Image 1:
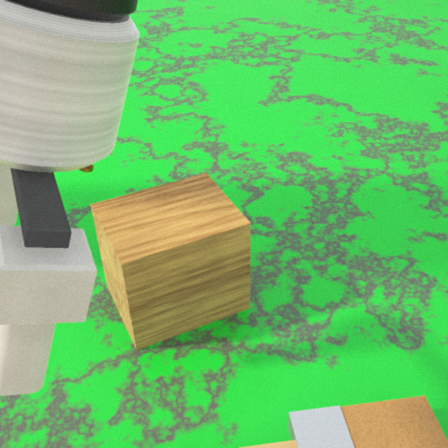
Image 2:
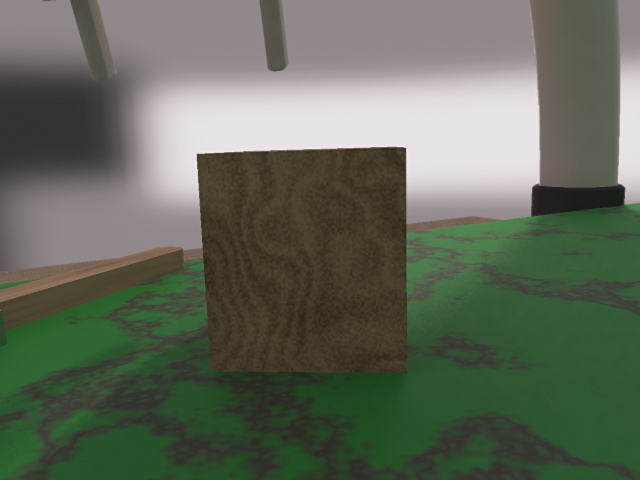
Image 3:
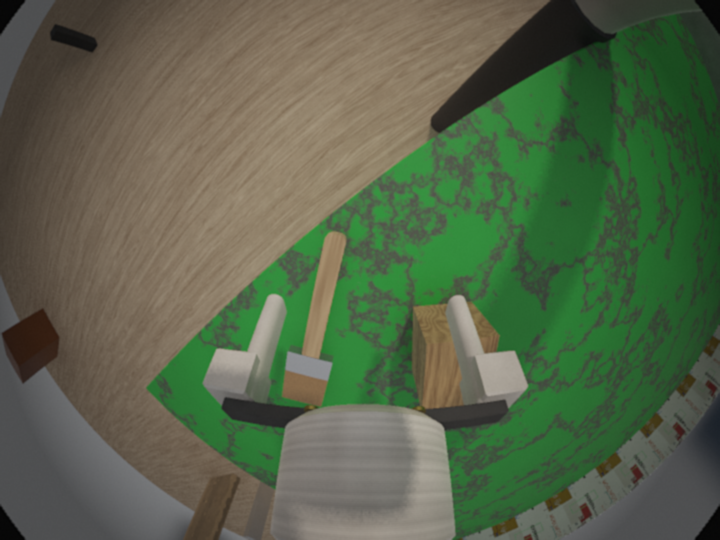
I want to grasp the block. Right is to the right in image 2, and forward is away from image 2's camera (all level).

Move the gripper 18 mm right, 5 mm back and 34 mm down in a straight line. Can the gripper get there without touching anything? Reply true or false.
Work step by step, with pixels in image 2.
Path of the gripper's tip: [189, 72] to [226, 137]
Height above the table: 108 mm to 75 mm
Nothing is in the way.
Answer: true
